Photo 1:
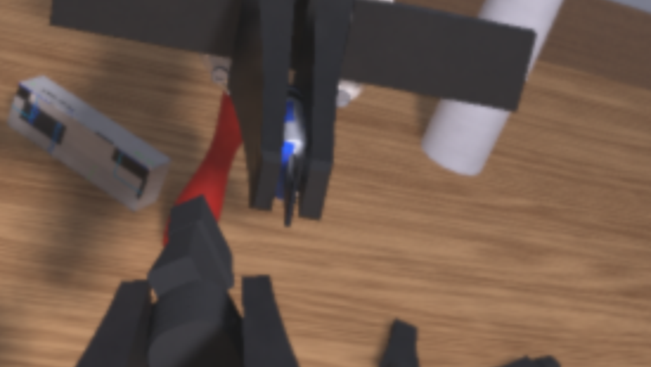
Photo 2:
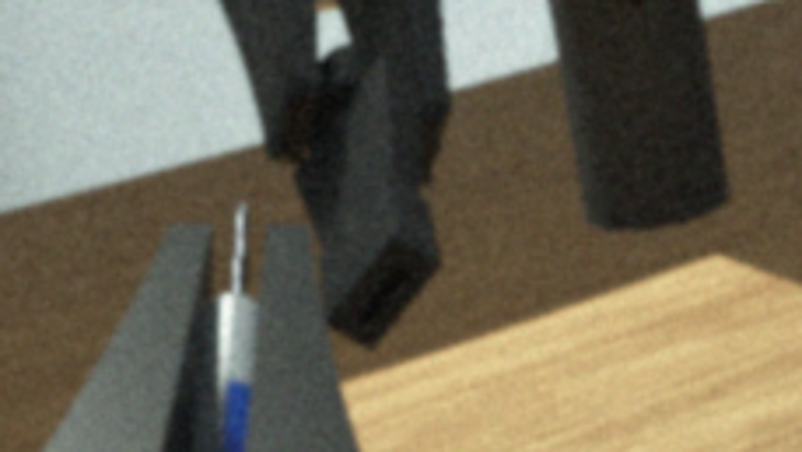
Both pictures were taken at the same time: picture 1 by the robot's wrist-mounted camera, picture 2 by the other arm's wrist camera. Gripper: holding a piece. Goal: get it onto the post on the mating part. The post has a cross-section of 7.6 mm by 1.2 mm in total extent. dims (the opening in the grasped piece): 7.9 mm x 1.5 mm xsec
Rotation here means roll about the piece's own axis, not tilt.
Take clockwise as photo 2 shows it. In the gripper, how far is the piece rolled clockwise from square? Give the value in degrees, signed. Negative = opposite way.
21.8
